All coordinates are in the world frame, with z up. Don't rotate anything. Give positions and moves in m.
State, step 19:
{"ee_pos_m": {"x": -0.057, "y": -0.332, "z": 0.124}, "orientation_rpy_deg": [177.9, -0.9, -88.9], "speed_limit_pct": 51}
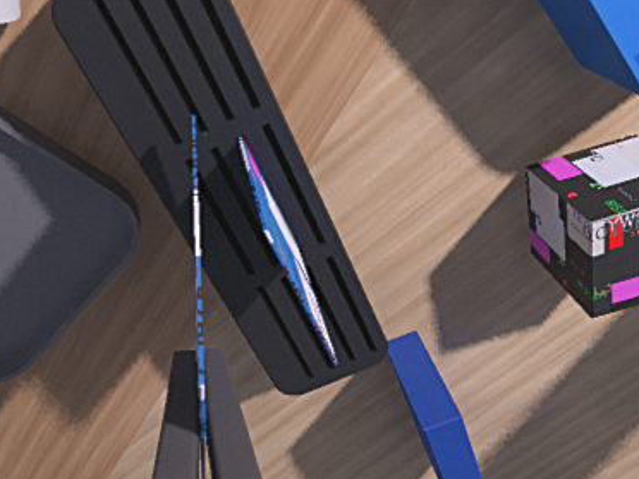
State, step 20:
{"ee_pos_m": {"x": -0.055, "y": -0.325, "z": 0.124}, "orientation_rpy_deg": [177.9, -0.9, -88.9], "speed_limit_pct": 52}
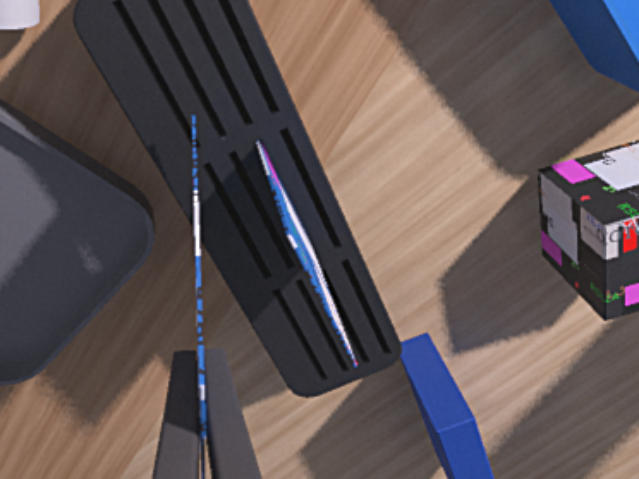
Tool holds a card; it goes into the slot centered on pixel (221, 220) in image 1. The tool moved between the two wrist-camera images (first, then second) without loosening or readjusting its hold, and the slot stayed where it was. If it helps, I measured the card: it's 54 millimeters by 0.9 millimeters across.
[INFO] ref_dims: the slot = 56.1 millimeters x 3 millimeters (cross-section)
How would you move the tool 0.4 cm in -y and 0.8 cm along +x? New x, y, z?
{"x": -0.047, "y": -0.329, "z": 0.124}
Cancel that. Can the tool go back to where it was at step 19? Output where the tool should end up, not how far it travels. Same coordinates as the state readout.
{"x": -0.057, "y": -0.332, "z": 0.124}
